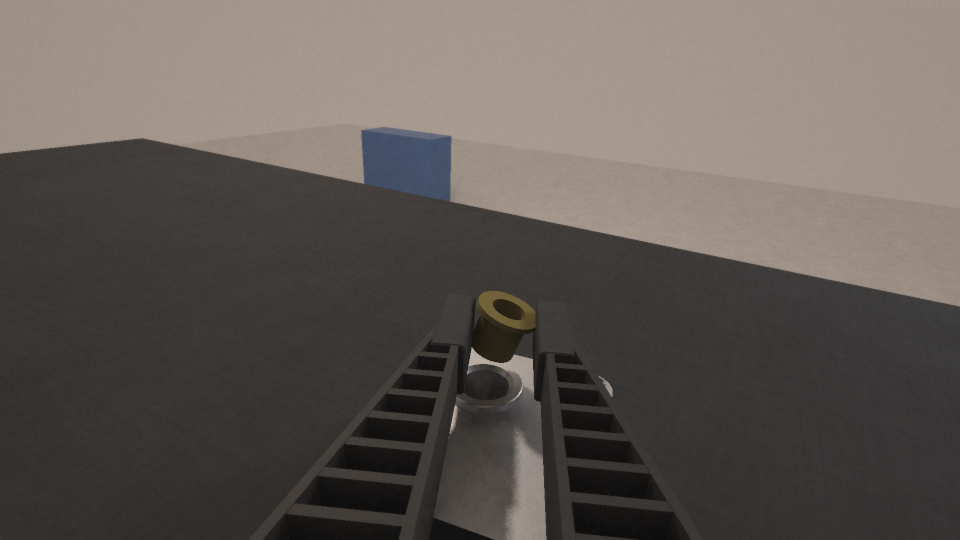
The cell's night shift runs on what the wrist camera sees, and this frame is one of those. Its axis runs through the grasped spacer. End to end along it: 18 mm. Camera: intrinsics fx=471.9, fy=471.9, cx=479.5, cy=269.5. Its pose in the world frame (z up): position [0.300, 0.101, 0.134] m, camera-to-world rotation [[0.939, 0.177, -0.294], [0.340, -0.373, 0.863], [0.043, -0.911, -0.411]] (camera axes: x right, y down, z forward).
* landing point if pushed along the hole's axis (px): [490, 370]

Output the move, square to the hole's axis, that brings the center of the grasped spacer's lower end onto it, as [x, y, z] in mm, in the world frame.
[0.5, -7.2, 0.0]
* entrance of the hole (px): [485, 381]
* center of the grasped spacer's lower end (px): [491, 347]
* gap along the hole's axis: 10.3 mm
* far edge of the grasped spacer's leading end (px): [492, 334]

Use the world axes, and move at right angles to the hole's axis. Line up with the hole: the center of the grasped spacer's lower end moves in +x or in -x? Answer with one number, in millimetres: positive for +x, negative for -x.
+0.5

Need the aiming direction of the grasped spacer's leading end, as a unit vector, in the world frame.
[-0.30, -0.08, -0.95]

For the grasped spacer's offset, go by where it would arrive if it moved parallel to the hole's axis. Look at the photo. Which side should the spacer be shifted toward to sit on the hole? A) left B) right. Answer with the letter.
A

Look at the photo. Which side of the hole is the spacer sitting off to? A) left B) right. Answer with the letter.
B
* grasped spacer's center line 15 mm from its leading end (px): [506, 315]

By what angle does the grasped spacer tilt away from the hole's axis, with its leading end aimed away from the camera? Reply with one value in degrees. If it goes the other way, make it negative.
+1

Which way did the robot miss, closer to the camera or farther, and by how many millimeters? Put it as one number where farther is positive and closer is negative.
+7.0 mm

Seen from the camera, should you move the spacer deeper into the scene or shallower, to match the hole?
Shallower
